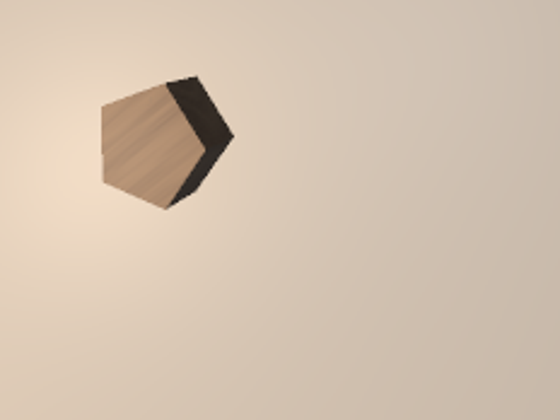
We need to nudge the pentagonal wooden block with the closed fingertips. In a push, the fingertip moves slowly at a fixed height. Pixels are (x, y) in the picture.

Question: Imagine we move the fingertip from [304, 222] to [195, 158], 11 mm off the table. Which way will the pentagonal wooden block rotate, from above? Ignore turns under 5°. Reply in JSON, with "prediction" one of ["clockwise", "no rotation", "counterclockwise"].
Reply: {"prediction": "no rotation"}
